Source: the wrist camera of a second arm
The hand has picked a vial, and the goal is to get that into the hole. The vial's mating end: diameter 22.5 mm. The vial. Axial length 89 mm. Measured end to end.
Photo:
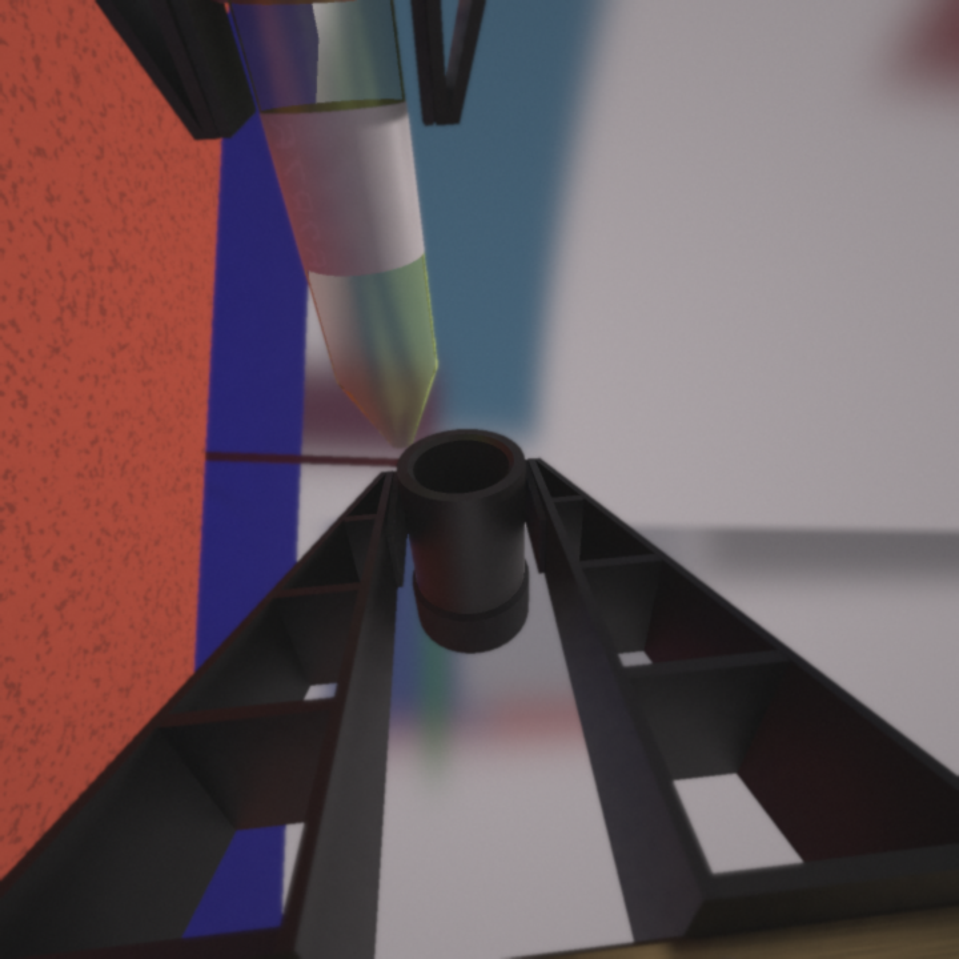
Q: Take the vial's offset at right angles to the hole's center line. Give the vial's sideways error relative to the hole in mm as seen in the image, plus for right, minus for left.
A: -14.2 mm

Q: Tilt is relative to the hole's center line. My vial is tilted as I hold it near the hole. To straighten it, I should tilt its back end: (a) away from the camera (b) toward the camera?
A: a

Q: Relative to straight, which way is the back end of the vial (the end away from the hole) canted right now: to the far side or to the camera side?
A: Camera side
